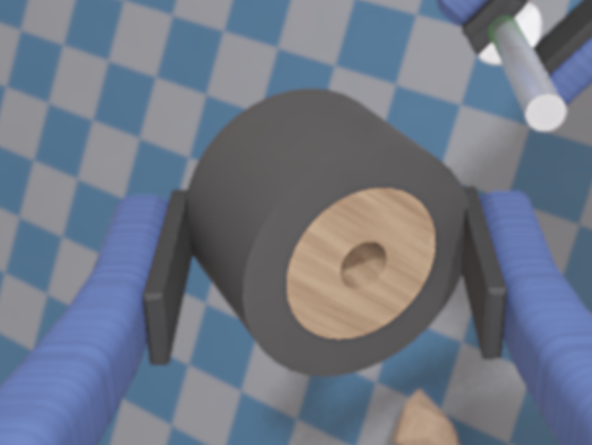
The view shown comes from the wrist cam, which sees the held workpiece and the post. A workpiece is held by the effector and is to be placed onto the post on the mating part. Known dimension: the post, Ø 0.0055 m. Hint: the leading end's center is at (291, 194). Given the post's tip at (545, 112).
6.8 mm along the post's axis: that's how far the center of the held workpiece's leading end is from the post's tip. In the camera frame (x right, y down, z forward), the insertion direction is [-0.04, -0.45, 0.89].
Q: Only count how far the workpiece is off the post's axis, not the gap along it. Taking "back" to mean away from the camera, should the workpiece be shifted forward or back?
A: forward
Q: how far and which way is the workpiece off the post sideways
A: 37 mm left
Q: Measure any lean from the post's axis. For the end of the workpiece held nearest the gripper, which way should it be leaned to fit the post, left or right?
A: left
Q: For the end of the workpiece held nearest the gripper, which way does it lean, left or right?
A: right
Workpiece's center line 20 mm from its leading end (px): (361, 263)
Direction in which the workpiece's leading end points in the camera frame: [-0.48, -0.39, 0.79]
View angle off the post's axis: 27°
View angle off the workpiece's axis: 36°
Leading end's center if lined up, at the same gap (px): (556, 133)
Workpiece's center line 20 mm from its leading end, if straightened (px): (287, 275)
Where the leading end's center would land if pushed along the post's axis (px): (292, 172)
